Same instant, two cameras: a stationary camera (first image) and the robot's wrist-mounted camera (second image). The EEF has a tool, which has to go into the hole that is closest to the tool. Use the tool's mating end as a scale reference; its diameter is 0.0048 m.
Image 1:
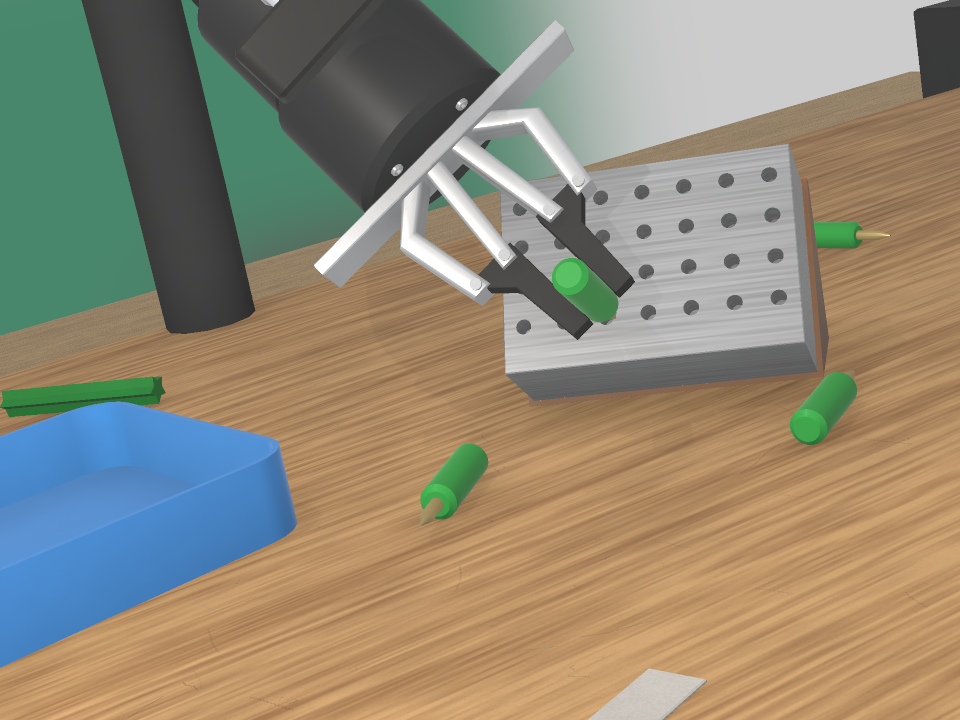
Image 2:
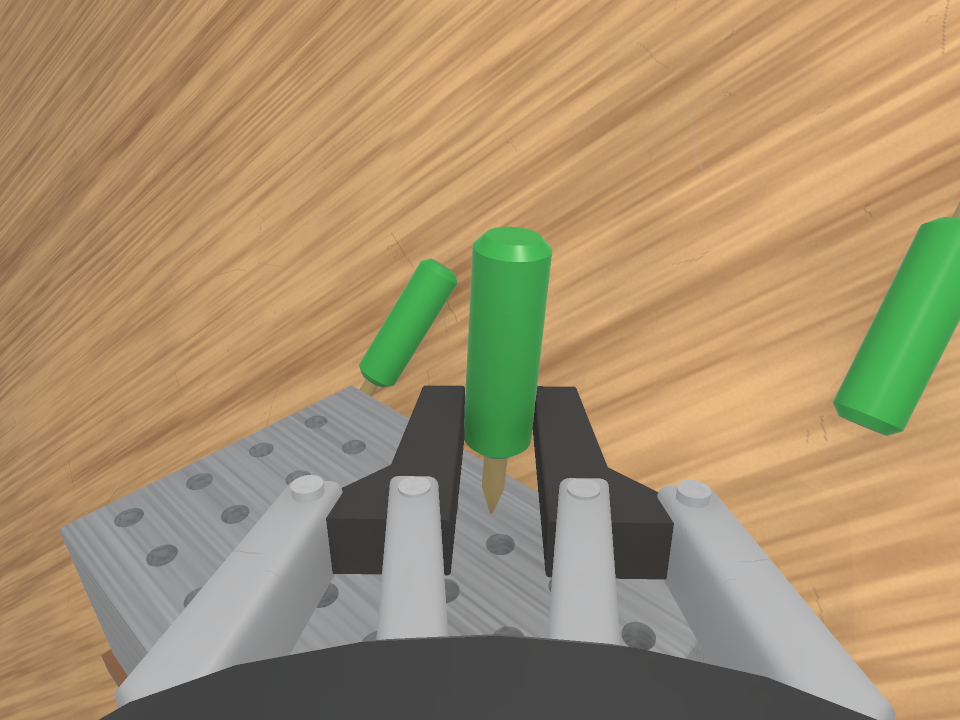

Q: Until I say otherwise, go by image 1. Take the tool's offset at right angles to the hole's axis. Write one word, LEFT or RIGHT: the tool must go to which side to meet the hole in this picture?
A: LEFT
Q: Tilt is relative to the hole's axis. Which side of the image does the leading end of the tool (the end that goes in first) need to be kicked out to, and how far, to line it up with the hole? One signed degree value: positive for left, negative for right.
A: 3°
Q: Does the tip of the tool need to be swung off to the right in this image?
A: No.
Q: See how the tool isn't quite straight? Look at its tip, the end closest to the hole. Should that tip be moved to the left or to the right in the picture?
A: Left
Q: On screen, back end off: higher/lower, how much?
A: Lower, 2°
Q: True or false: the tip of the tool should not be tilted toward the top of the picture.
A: True
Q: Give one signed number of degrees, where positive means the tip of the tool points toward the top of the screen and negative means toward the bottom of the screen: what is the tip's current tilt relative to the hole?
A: 2
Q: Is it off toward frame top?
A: No
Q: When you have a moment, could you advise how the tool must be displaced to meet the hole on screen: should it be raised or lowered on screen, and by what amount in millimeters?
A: Raised, 2.0 mm
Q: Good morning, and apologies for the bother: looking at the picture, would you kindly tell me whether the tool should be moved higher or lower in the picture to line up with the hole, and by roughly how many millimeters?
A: Higher, by 2.0 mm
